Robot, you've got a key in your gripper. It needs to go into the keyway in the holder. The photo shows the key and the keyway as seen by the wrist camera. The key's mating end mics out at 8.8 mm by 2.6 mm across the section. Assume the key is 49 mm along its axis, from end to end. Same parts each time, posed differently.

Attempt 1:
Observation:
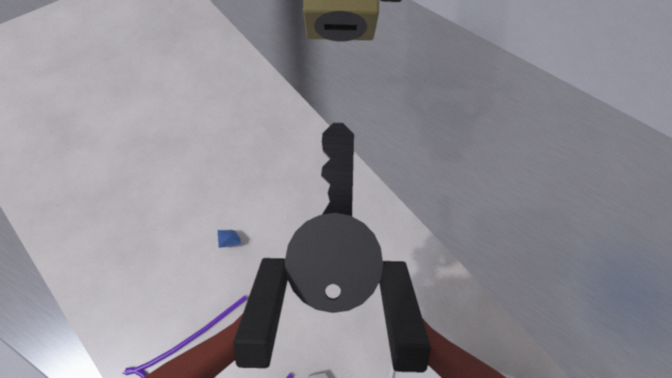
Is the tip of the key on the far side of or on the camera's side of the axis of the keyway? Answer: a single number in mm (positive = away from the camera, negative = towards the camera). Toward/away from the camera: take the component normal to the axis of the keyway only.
+0.1

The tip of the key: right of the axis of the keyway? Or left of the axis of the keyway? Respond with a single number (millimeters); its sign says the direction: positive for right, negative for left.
0.0

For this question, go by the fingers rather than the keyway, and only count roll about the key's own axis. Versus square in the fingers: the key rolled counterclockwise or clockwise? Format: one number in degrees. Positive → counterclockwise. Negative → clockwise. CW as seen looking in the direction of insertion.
0

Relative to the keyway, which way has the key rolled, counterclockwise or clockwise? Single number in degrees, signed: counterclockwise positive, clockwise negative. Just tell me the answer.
0
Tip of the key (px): (338, 124)
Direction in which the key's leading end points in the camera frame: [0.03, -0.99, 0.11]

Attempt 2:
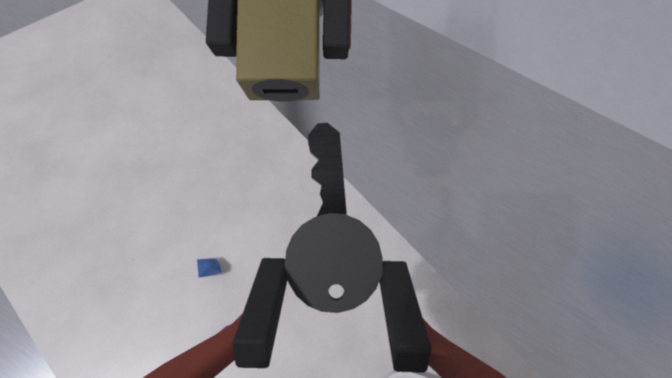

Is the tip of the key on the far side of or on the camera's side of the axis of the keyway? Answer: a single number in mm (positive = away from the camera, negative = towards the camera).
+3.2

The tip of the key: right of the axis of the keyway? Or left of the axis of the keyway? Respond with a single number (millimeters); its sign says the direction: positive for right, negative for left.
+11.1

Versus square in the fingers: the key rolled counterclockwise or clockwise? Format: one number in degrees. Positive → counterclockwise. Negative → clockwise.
0

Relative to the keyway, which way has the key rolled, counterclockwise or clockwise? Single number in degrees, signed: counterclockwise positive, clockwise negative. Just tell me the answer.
0
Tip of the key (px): (322, 124)
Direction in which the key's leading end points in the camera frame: [-0.08, -0.99, 0.10]
